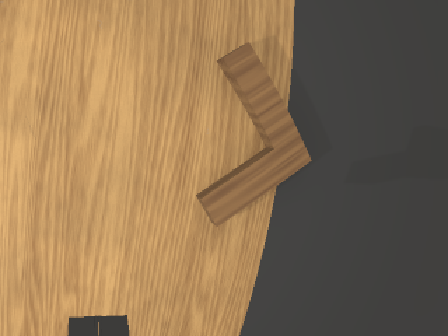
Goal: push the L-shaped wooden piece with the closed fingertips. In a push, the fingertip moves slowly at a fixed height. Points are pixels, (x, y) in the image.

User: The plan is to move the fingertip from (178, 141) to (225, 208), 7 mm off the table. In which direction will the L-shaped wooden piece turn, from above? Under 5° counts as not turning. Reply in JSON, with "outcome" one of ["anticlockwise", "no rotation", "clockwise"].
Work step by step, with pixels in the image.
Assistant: In the image, it goes mostly down.
The center of mass is at (257, 140).
The push's line passes left of the center of mass.
Pushing down, left of the center of mass, turns it counterclockwise.
Answer: {"outcome": "anticlockwise"}
